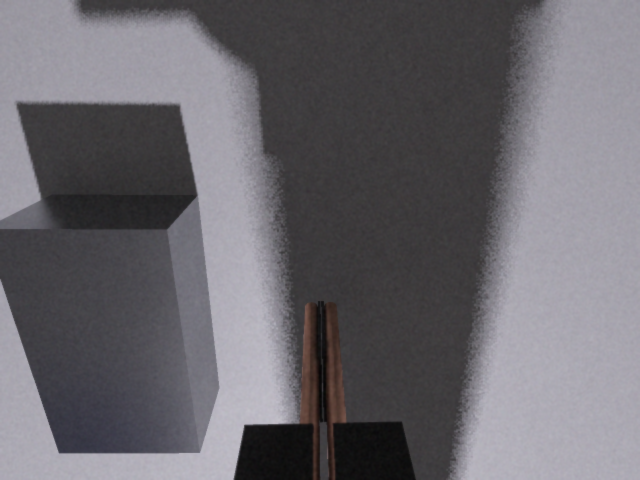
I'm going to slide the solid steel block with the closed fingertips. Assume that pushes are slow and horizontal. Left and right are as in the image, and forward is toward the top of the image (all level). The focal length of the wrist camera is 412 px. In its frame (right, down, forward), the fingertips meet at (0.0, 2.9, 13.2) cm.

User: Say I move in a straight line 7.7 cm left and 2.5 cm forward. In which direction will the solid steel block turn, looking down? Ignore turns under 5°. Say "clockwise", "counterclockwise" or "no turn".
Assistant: counterclockwise

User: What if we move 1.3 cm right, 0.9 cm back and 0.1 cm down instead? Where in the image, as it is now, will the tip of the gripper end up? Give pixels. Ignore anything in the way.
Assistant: (360, 350)

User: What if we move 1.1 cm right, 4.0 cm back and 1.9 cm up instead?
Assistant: (357, 470)
